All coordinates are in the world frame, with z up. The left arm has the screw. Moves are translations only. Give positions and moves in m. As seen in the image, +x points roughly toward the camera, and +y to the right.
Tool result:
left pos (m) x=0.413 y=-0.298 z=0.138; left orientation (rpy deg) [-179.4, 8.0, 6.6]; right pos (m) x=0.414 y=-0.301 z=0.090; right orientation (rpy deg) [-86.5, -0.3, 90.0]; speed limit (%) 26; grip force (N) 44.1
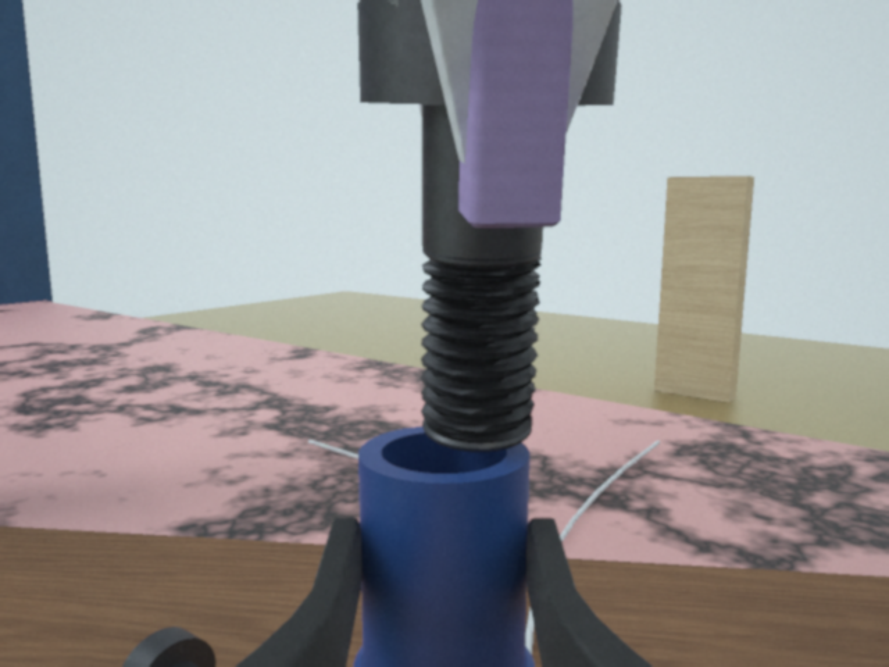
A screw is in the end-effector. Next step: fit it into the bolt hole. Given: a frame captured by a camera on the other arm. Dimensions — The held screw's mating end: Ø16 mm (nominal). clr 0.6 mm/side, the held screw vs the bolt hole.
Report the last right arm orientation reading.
[-86.5, -0.3, 90.0]
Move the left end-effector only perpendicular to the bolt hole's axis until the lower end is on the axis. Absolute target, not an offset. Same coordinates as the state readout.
x=0.416 y=-0.303 z=0.138
